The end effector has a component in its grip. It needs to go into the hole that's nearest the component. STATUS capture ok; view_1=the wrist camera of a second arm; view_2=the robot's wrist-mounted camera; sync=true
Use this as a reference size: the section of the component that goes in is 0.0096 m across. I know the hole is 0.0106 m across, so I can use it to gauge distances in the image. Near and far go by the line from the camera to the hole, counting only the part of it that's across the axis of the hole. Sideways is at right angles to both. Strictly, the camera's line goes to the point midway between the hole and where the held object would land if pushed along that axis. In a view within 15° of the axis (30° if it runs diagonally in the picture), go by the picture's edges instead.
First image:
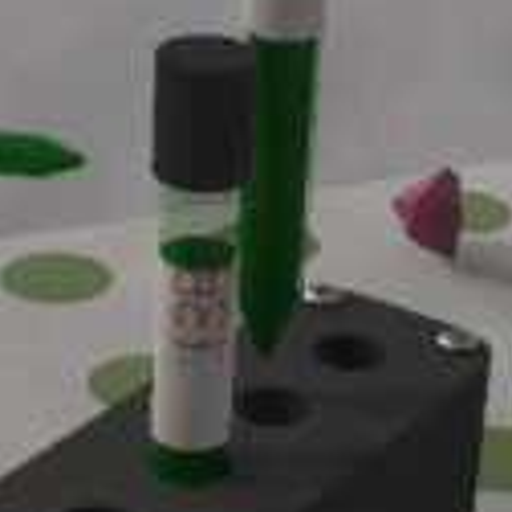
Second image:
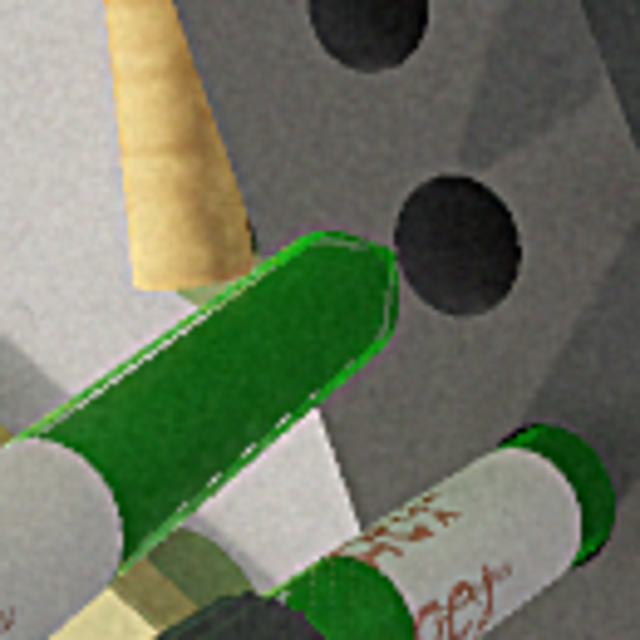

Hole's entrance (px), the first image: [273, 405]
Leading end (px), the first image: [262, 354]
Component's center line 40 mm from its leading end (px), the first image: [279, 84]
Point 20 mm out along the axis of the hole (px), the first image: [281, 267]
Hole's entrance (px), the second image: [457, 245]
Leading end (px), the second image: [381, 261]
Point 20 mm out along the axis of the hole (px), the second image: [319, 307]
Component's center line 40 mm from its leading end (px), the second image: [117, 467]
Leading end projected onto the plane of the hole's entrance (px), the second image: [422, 243]
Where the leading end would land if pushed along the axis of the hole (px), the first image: [260, 396]

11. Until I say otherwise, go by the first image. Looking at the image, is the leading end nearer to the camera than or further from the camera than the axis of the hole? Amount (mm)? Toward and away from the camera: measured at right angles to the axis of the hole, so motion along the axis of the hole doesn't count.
Further, 2 mm

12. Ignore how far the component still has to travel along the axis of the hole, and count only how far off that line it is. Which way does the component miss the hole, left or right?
left

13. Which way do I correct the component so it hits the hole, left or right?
right

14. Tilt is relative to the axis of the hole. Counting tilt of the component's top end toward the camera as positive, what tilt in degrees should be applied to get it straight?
-8°

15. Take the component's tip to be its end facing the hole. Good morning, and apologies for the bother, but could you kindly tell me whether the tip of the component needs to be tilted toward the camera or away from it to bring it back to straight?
Toward

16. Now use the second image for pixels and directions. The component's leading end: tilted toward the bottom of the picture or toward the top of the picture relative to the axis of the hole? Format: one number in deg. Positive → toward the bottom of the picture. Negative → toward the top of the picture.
-7

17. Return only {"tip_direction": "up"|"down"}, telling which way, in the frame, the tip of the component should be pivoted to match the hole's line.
{"tip_direction": "down"}
